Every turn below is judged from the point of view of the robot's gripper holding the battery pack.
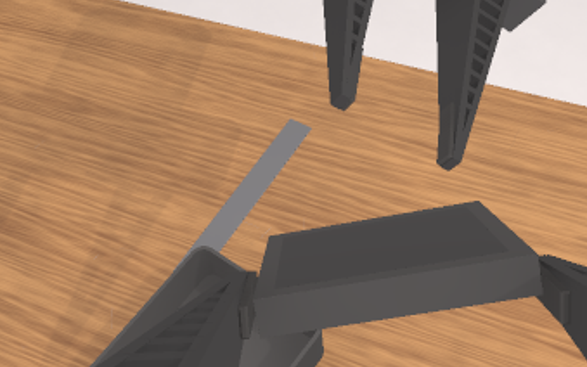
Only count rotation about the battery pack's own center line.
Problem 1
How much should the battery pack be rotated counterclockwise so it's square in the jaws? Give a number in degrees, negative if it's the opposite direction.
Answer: -6
